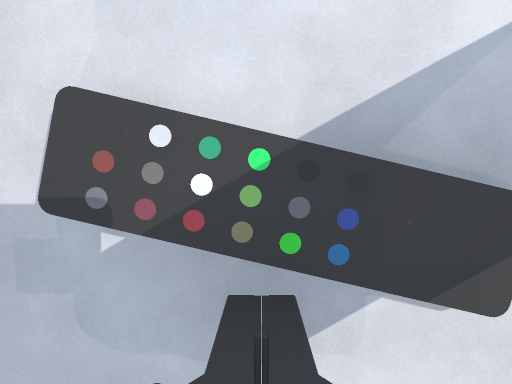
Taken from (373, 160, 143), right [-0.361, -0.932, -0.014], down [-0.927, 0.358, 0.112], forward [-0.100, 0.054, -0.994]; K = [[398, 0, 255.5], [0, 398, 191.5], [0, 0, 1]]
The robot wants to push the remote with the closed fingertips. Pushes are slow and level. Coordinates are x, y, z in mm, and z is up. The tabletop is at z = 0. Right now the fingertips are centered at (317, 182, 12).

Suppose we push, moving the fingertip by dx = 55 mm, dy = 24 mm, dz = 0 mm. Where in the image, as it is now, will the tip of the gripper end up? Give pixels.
(133, 198)

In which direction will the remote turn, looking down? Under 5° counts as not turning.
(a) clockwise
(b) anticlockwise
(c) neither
a

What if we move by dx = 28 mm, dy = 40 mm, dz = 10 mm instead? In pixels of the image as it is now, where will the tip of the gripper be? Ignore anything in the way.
(110, 301)

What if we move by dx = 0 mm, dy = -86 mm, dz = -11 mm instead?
(486, 228)

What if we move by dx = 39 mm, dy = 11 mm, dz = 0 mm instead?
(189, 229)
